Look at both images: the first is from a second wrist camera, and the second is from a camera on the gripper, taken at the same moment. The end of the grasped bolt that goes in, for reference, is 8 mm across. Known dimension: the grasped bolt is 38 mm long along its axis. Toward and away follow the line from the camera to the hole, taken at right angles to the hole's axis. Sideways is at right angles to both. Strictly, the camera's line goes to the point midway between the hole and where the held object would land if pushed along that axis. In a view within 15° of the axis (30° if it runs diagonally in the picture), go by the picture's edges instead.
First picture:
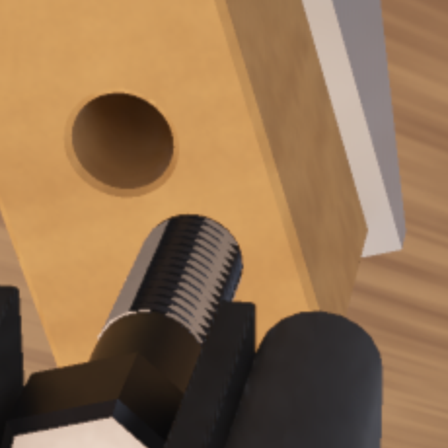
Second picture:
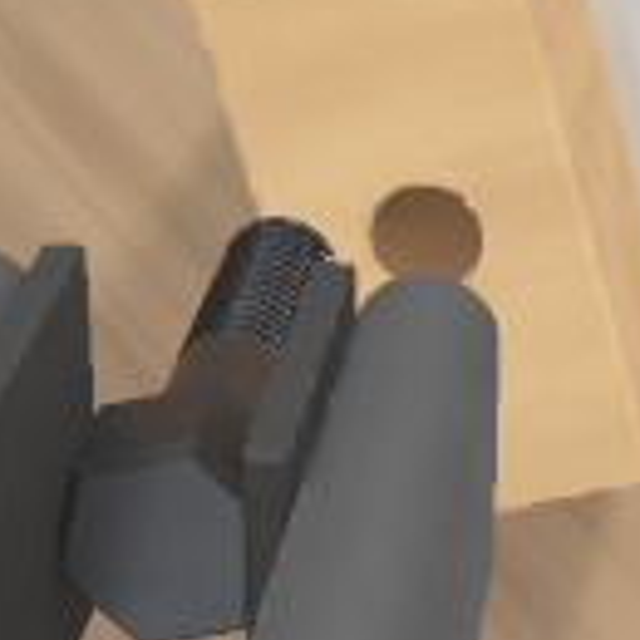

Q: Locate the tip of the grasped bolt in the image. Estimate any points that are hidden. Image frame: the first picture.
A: [193, 258]
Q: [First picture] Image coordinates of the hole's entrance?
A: [121, 143]
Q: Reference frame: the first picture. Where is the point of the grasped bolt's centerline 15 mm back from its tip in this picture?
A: [157, 344]
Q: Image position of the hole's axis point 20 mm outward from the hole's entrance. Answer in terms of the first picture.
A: [67, 241]
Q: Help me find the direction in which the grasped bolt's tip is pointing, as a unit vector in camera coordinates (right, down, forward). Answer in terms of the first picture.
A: [0.03, -0.47, 0.88]
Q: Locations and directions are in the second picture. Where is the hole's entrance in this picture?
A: [425, 241]
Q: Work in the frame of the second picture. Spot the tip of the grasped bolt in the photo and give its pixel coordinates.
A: [282, 266]
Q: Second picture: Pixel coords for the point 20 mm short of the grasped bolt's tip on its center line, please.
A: [227, 404]
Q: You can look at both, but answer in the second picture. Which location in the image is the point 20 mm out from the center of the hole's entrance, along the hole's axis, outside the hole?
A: [389, 365]
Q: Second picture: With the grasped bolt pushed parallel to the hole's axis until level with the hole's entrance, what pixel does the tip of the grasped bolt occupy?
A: [314, 188]
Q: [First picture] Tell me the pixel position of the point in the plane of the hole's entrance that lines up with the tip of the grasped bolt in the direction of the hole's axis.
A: [221, 192]
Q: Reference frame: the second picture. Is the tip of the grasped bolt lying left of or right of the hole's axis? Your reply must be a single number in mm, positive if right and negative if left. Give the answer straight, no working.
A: -9
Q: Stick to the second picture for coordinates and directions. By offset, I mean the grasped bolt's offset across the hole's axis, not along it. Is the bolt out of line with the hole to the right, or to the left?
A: left
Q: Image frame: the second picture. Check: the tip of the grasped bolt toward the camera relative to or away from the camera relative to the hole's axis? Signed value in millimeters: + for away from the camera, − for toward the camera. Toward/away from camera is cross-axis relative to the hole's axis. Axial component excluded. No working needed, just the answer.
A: -1
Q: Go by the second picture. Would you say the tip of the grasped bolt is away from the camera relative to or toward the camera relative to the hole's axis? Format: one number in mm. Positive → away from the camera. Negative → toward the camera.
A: -1
